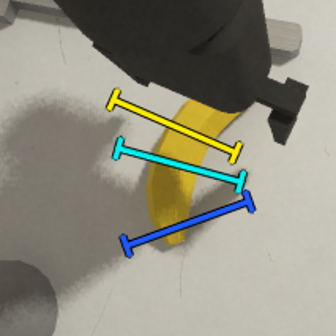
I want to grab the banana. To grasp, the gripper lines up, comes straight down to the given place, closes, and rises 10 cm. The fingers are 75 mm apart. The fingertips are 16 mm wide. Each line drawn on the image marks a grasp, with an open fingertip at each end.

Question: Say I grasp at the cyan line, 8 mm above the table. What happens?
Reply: It's held firmly, and lifts cleanly.
